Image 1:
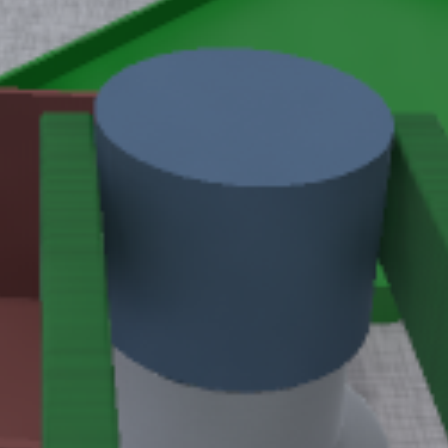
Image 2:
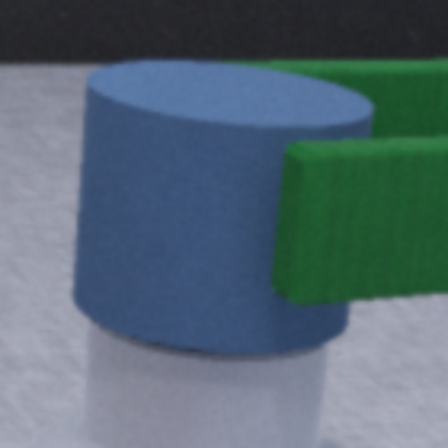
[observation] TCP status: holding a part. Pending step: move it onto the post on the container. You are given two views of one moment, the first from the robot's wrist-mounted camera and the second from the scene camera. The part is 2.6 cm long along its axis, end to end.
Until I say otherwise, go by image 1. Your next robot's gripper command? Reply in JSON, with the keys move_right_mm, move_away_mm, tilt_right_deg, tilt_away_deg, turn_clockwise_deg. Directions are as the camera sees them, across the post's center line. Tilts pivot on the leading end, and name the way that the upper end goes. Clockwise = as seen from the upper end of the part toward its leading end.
{"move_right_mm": 0.1, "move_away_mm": -0.1, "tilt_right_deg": 0, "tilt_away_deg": 0, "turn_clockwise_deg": 0}
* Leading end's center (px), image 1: (228, 304)
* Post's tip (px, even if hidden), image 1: (228, 312)
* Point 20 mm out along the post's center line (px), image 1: (239, 167)
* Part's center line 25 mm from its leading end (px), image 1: (241, 120)
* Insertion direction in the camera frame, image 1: [0.00, 0.90, 0.43]
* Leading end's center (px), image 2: (211, 309)
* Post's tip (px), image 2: (211, 317)
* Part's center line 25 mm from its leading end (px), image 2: (229, 102)
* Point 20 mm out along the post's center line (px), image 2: (226, 153)
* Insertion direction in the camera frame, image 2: [-0.11, 0.92, 0.38]
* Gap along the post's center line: 1.0 mm
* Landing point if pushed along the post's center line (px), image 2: (210, 317)
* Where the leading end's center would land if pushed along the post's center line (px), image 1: (228, 311)
